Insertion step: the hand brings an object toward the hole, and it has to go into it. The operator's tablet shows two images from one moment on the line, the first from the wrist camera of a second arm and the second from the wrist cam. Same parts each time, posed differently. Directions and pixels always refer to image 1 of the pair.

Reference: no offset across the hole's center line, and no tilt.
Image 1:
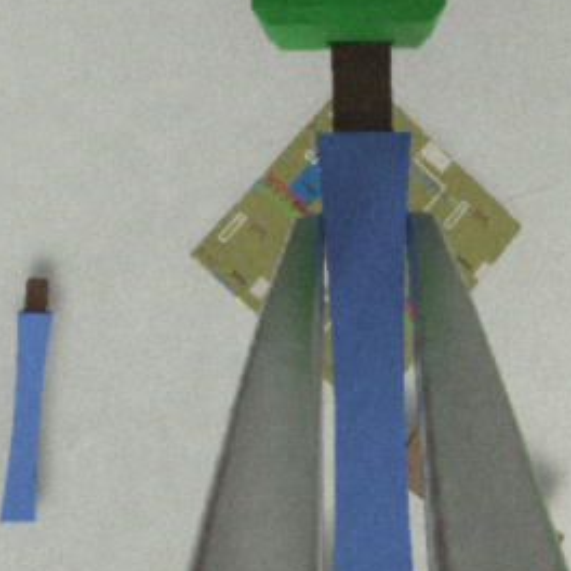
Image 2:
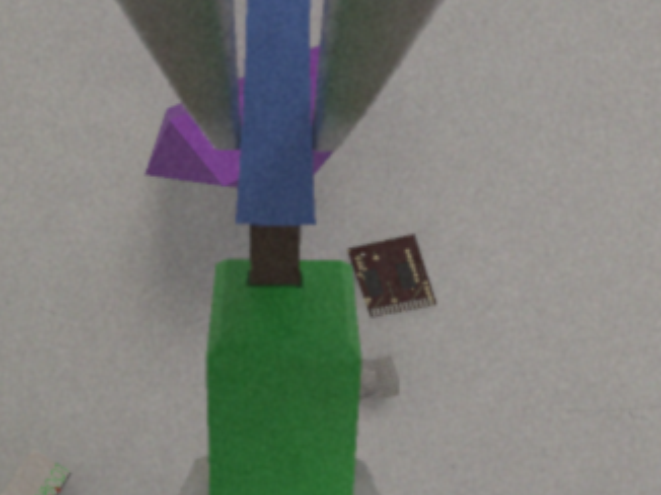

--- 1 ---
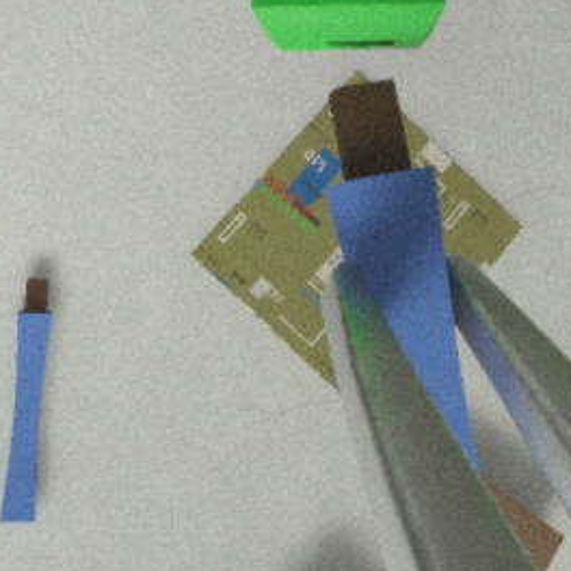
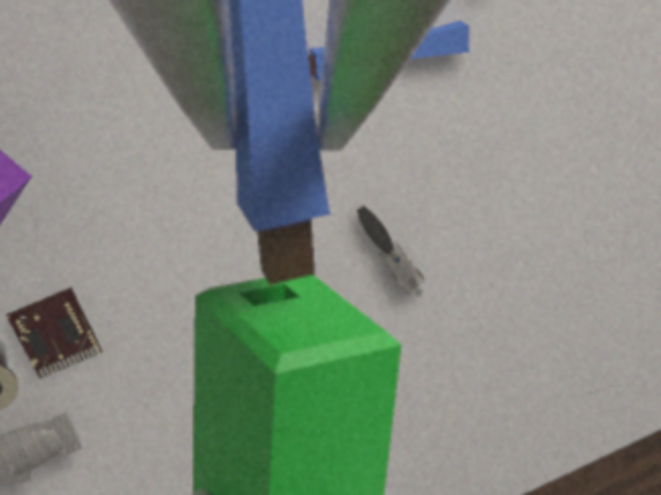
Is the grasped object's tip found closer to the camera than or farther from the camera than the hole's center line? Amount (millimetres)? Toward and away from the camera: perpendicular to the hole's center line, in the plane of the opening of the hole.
closer, 4.6 mm

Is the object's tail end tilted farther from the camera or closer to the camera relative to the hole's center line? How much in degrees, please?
closer, 3°
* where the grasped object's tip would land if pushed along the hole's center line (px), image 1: (359, 38)

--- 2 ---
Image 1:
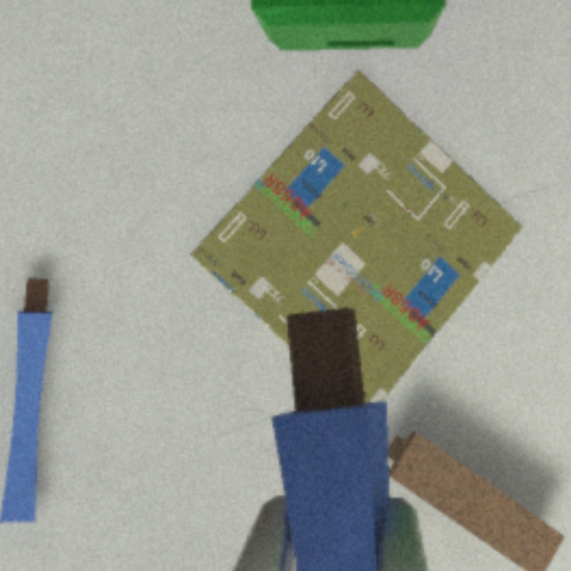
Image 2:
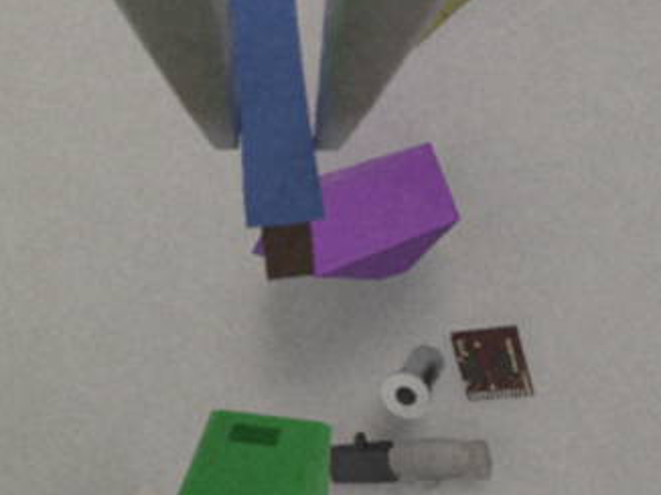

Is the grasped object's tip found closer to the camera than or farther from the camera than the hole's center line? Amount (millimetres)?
closer, 0.9 mm

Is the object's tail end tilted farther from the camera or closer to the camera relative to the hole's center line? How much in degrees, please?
closer, 7°
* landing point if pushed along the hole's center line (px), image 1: (316, 43)

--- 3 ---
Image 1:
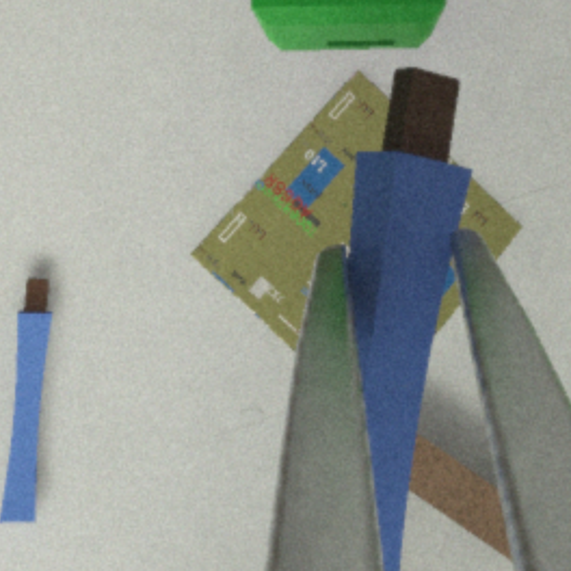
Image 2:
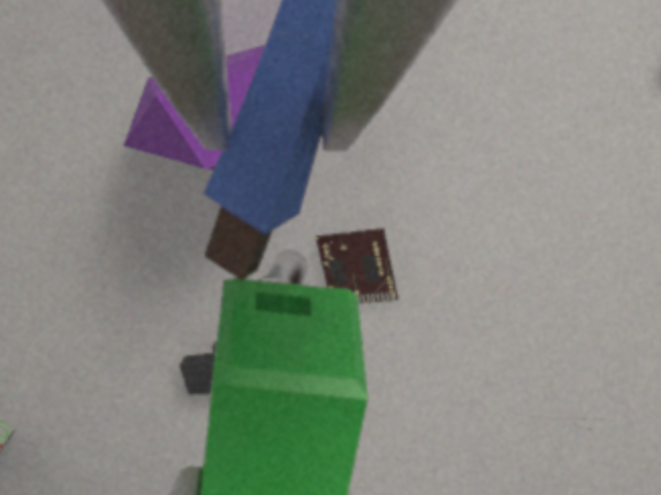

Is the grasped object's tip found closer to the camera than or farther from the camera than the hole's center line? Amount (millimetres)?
farther, 3.8 mm

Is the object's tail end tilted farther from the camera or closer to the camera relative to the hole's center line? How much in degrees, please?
closer, 4°
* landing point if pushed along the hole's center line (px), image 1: (426, 45)

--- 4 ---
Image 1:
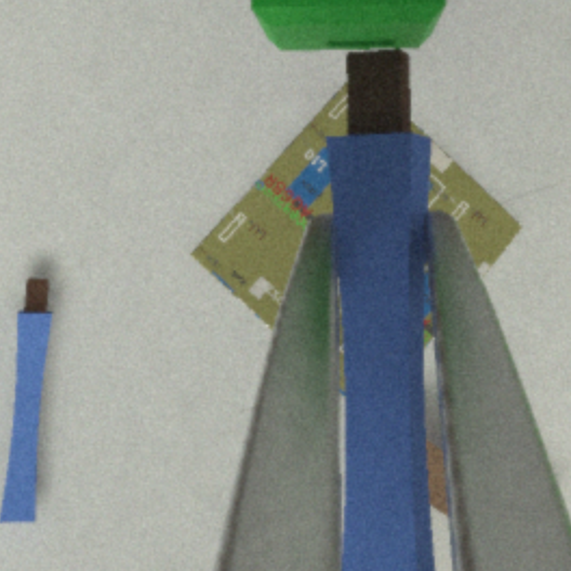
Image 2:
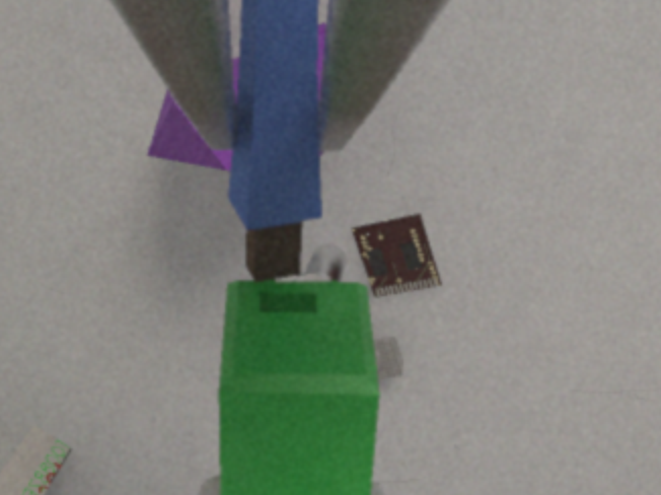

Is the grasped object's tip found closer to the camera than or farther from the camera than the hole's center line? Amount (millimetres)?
farther, 7.4 mm

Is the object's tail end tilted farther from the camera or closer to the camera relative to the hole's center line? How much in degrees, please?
closer, 2°
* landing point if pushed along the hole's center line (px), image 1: (377, 50)

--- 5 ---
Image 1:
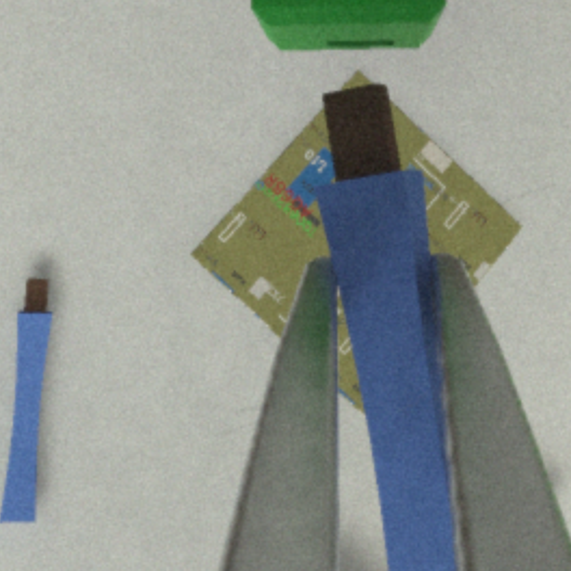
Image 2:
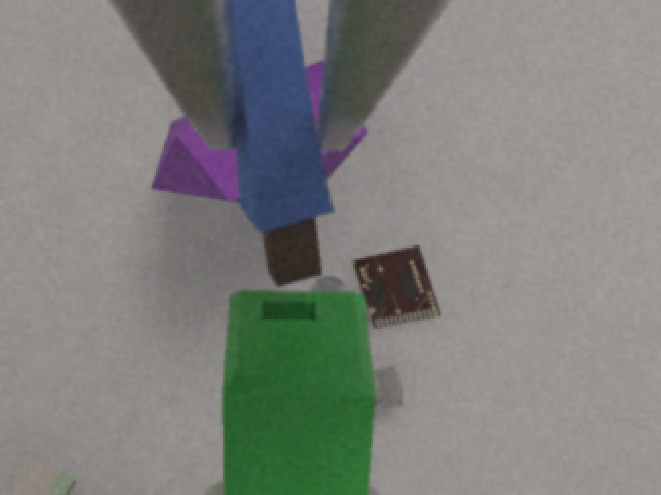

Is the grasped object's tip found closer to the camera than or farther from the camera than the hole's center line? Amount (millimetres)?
farther, 1.0 mm

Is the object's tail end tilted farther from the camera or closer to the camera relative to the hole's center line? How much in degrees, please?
closer, 1°
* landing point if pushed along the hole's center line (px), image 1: (353, 44)
